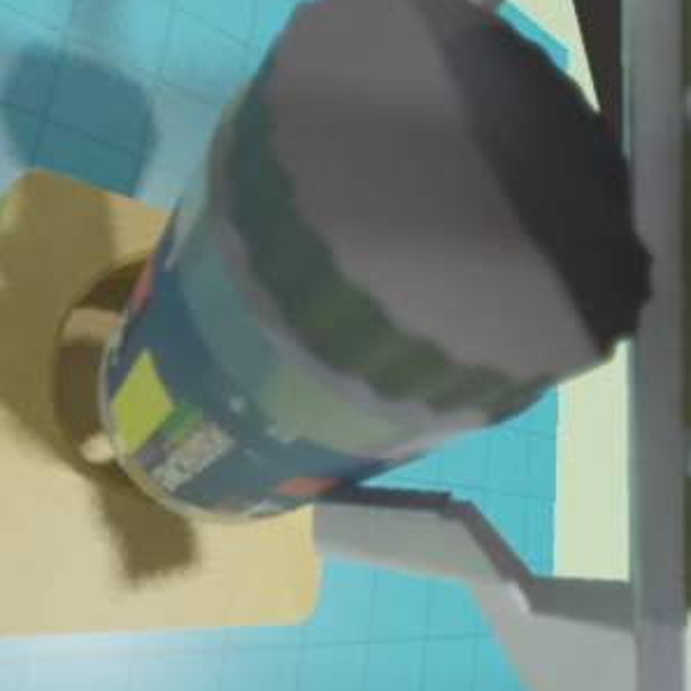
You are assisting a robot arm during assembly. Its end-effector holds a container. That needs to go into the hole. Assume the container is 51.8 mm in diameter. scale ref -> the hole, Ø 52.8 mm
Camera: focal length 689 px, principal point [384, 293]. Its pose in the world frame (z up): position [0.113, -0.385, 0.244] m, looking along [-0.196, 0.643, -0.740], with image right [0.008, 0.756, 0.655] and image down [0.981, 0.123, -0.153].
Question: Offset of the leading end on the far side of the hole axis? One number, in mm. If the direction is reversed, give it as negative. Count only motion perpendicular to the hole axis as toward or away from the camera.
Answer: 1

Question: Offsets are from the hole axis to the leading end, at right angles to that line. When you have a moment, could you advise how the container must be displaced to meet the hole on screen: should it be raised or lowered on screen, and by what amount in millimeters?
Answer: Raised, 6 mm

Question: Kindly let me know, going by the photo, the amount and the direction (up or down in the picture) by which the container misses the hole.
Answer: Down, 6 mm

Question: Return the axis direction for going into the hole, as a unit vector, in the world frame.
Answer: [0.00, 0.00, -1.00]

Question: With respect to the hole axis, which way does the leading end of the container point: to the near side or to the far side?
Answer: far side

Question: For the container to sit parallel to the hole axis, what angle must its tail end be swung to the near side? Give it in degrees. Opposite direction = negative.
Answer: -8.5
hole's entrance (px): [186, 371]
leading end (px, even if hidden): [234, 392]
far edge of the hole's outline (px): [287, 360]
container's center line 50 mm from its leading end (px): [343, 290]
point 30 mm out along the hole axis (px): [257, 360]
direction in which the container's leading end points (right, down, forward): [-0.48, 0.41, 0.77]
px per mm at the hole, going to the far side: 4.3
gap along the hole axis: 18 mm
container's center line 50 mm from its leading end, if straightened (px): [402, 376]
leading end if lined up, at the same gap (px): [225, 365]
